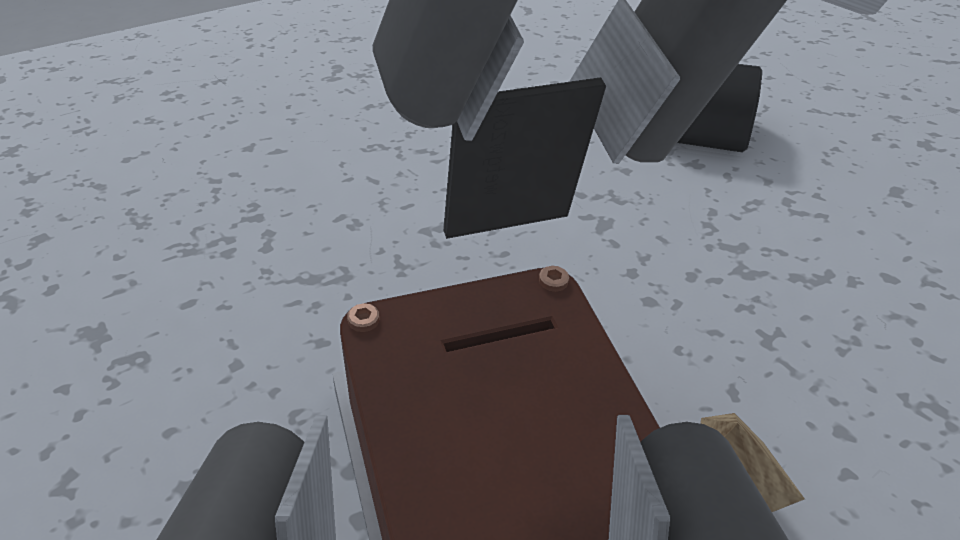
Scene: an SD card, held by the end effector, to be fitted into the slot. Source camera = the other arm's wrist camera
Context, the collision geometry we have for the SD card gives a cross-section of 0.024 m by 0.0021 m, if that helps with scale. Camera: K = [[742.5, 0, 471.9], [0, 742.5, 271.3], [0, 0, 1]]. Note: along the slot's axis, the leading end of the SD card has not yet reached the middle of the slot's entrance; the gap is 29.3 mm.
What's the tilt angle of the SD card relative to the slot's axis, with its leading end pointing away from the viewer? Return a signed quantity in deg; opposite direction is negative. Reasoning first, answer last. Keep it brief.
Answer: If it were straight, the SD card would be seen about 49° from end-on
It's seen about 40° from end-on
Its rear end leans 49 - 40 = 9° toward the viewer, so its leading end points away from the viewer
Final answer: 9

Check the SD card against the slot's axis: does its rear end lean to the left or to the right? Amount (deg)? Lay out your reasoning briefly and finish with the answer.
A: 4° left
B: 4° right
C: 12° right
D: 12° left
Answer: Leading end at (506, 223)
30 mm back along its center line: (530, 100)
If it were straight, that would be at (519, 81)
The difference has a component of 12.8 px to the right
At about 6.4 px/mm, that's 12.8 / 6.4 = 2.0 mm
Its rear end leans asin(2.0 / 30) = 4° that way, so its leading end points to the left
Final answer: B

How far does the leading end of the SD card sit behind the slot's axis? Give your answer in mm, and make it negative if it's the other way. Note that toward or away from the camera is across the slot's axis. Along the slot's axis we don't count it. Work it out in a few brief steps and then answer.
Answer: Leading end at (506, 223), slot at (500, 334)
Gap along the axis ≈ 29.3 mm
Pushed straight in, it lands at (497, 326)
Its miss has a component of 7.2 px away from the viewer
Scale that way ≈ 3.55 px/mm
Offset = 7.2 / 3.55 = 2.0 mm
Final answer: 2.0
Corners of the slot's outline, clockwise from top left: (443, 341), (551, 318), (555, 326), (446, 350)
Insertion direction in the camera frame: [-0.03, 0.71, 0.71]
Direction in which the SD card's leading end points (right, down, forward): [-0.09, 0.58, 0.81]
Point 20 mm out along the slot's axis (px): (506, 267)
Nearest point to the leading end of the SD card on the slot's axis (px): (509, 231)
